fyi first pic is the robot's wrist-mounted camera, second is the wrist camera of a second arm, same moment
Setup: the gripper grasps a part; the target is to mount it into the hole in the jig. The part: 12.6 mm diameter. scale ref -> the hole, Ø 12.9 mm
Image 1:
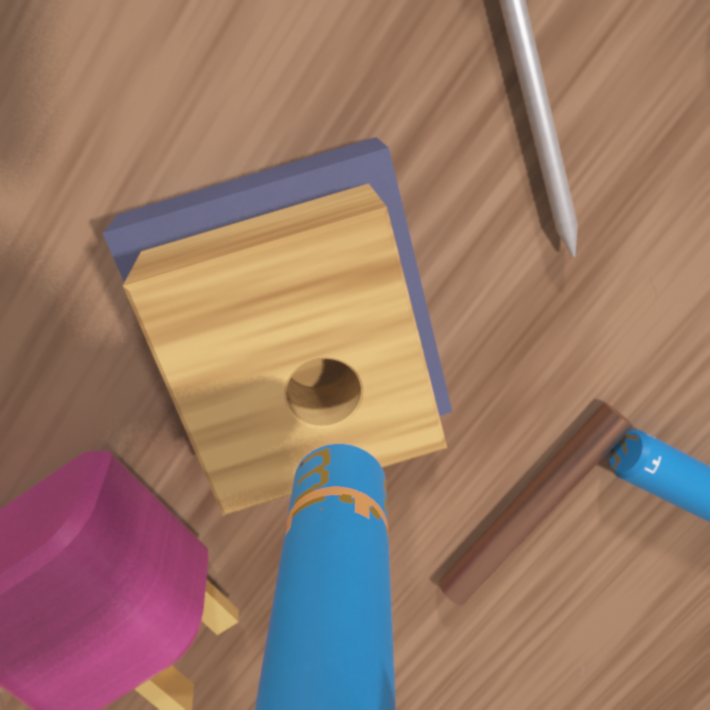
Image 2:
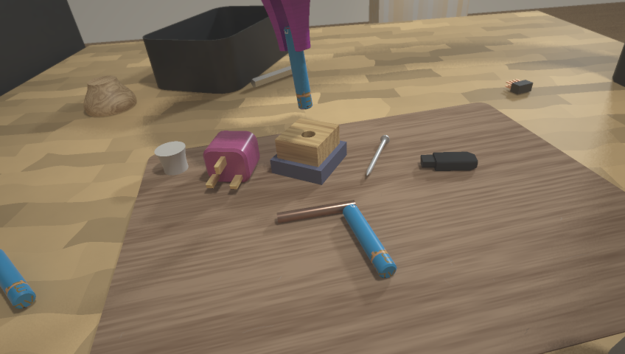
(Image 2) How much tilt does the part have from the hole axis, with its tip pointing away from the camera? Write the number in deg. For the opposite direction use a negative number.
-7
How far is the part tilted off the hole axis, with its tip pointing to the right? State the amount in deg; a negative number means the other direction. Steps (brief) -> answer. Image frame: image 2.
Tip at (305, 107)
30 mm back along its center line: (299, 73)
If it were straight, that would be at (302, 73)
The difference has a component of 3.1 px to the left
At about 1.21 px/mm, that's 3.1 / 1.21 = 2.6 mm
Its tail end leans asin(2.6 / 30) = 5° that way, so its tip points to the right
Answer: 5
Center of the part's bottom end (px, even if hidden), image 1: (340, 479)
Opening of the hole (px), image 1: (324, 394)
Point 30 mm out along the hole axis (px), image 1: (343, 496)
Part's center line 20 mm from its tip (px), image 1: (333, 577)
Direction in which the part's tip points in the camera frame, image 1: [0.02, -0.39, 0.92]
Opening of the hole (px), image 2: (308, 134)
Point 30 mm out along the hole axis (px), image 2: (305, 103)
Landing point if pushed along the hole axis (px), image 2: (308, 134)
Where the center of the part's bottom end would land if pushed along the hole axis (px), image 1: (323, 394)
